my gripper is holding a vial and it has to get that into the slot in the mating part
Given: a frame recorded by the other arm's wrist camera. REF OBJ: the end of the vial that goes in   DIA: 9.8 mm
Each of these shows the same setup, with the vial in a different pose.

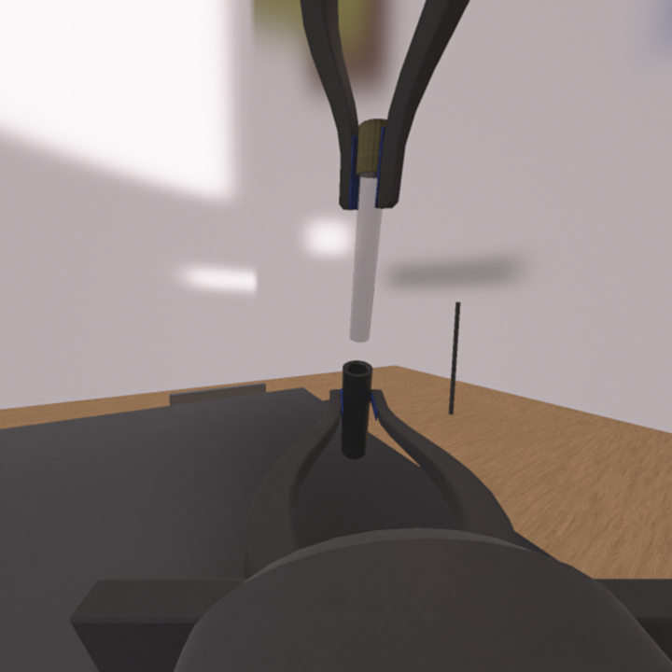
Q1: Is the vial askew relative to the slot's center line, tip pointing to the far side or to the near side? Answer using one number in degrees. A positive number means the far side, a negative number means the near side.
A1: -1

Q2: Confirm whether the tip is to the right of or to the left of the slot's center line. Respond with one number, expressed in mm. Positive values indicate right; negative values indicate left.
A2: 0
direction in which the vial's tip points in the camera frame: [-0.03, 0.91, 0.42]

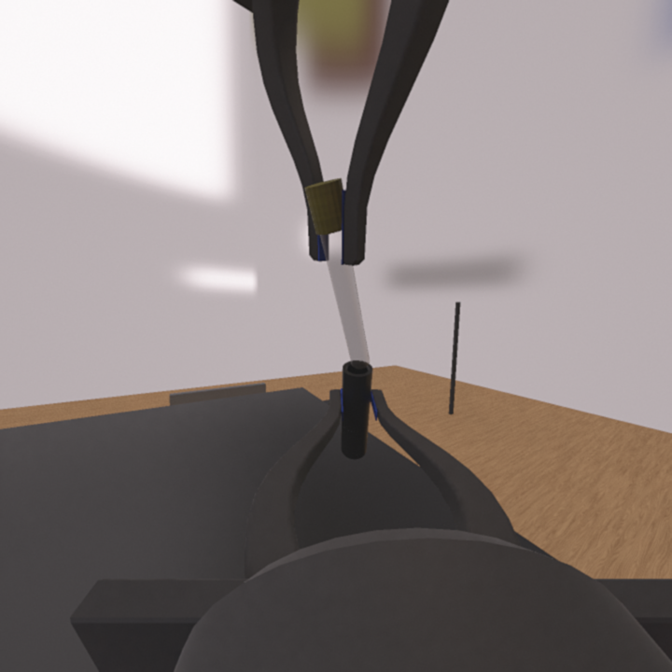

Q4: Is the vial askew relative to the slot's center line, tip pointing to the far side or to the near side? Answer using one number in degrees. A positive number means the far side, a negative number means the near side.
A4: 14

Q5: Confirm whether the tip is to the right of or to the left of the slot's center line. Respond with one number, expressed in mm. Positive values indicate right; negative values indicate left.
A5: 2
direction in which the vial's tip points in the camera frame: [0.22, 0.77, 0.60]

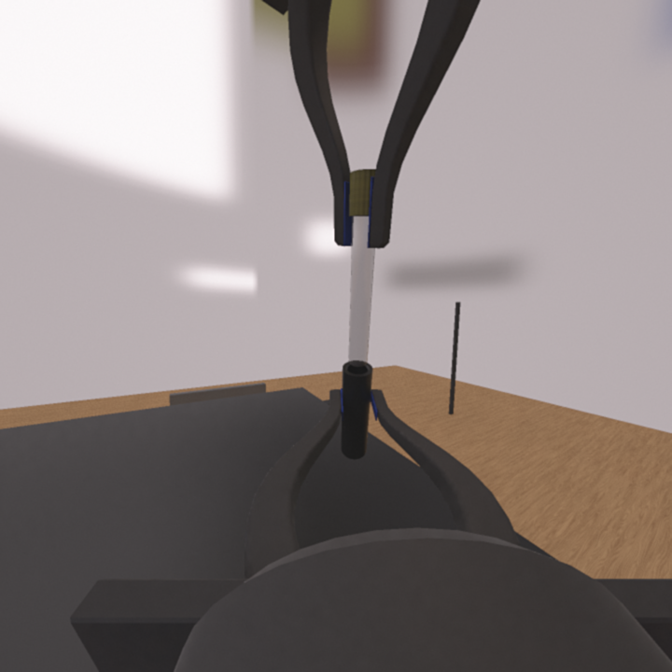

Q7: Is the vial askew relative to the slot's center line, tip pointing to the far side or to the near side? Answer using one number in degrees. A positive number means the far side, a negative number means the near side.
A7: 0

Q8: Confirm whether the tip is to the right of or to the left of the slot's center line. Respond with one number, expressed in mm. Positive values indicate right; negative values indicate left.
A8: 0
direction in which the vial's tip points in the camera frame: [0.00, 0.90, 0.43]

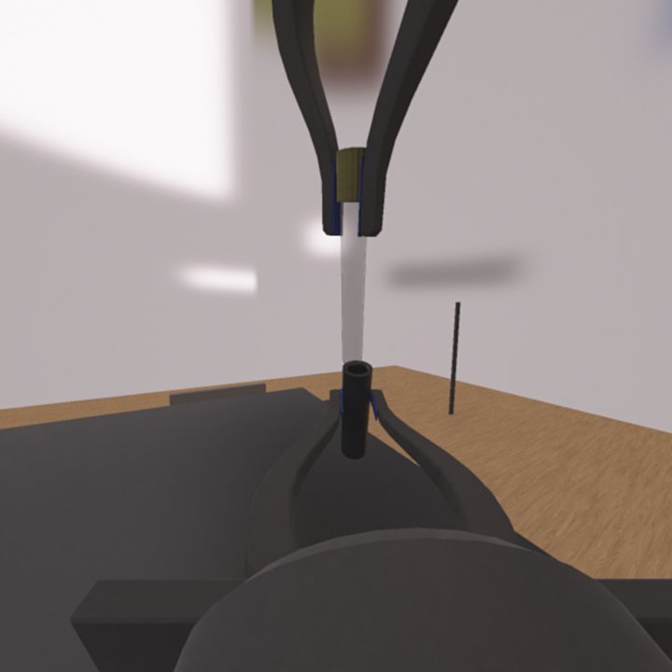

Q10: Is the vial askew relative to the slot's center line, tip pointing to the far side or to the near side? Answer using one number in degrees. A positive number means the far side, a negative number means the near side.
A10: 2

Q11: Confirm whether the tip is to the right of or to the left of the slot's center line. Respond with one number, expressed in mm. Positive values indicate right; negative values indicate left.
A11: -3
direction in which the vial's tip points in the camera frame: [0.02, 0.89, 0.45]

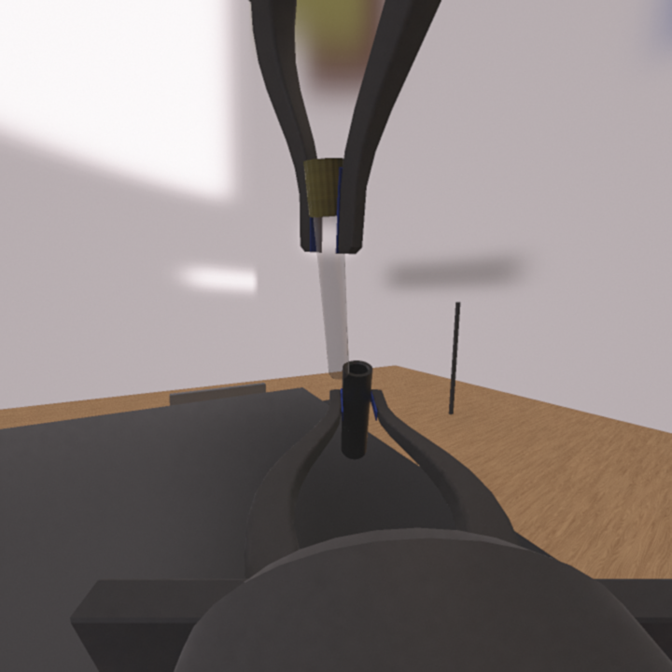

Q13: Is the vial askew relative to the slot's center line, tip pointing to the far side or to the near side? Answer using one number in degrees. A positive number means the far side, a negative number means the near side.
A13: 7

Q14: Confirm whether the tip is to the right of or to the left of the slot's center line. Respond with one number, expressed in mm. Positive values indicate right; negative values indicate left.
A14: -9
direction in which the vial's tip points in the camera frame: [0.06, 0.84, 0.54]

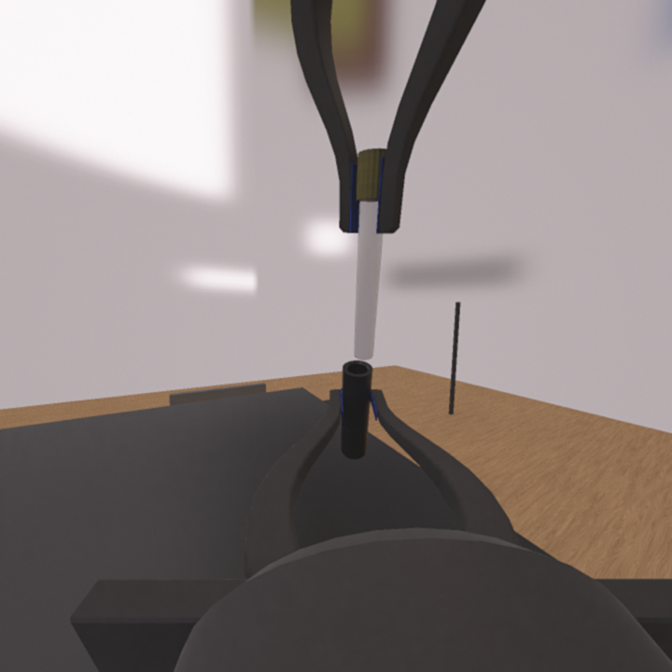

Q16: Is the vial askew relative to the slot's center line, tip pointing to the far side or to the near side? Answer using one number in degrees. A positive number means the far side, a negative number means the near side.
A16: 0

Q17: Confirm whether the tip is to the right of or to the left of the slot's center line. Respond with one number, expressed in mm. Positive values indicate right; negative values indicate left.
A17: 3
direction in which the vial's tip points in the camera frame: [0.00, 0.90, 0.43]

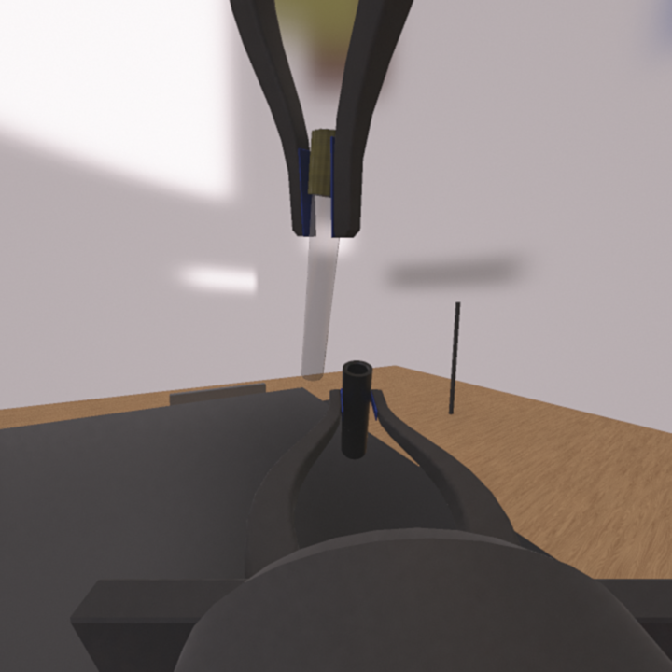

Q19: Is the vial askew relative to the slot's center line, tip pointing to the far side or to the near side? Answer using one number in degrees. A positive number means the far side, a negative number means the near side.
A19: 3

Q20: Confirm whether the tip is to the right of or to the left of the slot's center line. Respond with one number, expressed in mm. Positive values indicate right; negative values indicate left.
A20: -22
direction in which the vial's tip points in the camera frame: [-0.12, 0.87, 0.48]

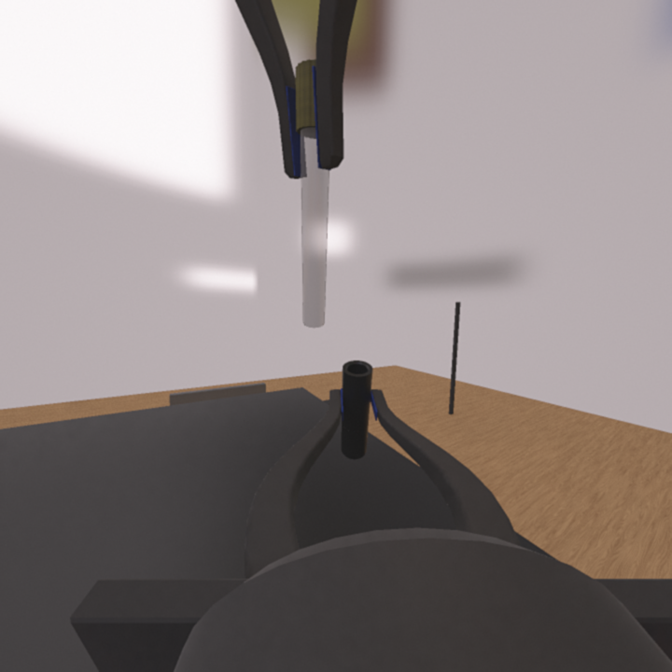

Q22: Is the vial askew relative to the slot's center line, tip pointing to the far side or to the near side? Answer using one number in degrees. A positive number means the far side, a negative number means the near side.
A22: 1

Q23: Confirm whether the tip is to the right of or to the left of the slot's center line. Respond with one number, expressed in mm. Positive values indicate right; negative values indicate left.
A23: -21
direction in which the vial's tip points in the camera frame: [-0.05, 0.90, 0.44]
